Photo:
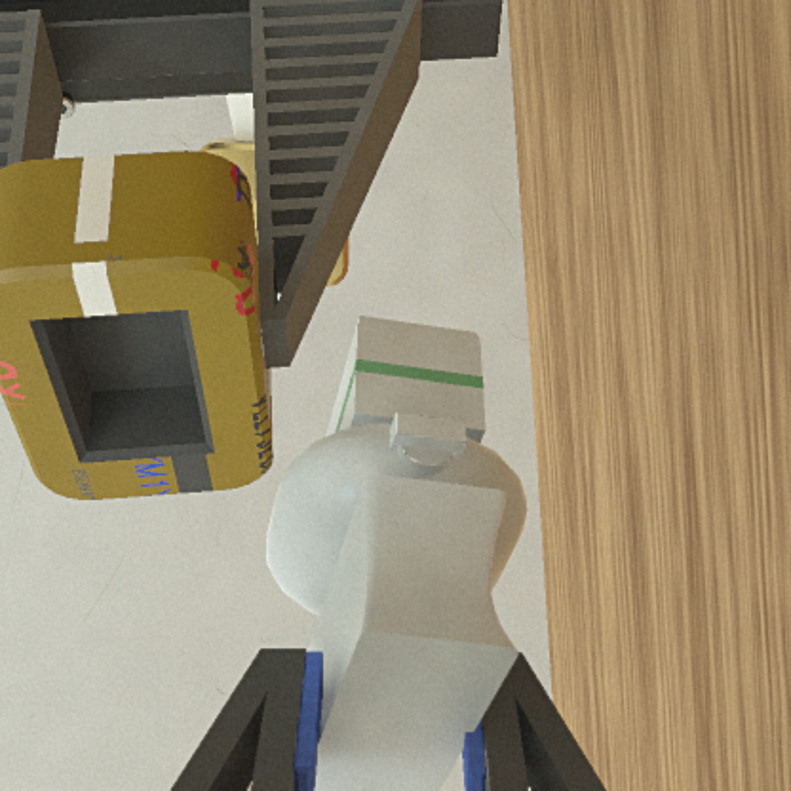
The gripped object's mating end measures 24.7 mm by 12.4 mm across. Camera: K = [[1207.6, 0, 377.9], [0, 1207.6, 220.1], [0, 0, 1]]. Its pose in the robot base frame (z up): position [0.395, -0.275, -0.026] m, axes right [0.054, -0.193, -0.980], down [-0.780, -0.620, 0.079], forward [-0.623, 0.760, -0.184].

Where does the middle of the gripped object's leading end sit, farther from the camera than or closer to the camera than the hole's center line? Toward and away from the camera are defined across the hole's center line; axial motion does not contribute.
closer

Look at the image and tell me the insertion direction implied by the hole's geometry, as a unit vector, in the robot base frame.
[0.16, 0.98, -0.10]

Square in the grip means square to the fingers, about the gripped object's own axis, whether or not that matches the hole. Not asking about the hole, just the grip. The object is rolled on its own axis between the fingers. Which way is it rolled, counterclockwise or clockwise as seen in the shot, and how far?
Clockwise, 11.4°

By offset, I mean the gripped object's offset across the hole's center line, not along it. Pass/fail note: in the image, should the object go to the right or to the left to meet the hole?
To the left

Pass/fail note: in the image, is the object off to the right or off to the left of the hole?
Off to the right

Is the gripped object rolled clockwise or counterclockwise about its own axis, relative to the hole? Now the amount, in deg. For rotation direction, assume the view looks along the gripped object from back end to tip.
11.4° clockwise

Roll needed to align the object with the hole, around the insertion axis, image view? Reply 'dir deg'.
ccw 11.4

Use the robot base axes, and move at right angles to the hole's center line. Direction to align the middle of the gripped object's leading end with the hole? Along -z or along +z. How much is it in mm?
28.5 mm +z

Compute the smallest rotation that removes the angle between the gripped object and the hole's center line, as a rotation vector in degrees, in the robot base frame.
[6, -1, -4]

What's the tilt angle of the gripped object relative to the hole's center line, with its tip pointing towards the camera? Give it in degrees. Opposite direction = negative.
-4.5

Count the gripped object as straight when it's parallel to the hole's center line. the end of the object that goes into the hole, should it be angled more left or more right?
left

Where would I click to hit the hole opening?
[129, 392]

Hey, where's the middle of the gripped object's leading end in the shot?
[394, 395]

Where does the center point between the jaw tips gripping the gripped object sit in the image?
[390, 671]

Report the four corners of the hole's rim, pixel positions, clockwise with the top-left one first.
[40, 325], [179, 315], [206, 449], [86, 458]

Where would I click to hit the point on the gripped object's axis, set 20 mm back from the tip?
[392, 563]

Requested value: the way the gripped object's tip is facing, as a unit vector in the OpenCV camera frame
[0.02, -0.69, 0.73]

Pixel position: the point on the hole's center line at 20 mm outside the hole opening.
[119, 557]

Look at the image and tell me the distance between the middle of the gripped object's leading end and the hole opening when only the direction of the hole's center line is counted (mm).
6.9

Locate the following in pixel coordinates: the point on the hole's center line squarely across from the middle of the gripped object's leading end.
[126, 445]

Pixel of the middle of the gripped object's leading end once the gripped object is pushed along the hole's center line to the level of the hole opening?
[388, 343]

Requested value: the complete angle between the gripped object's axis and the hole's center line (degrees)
7.6
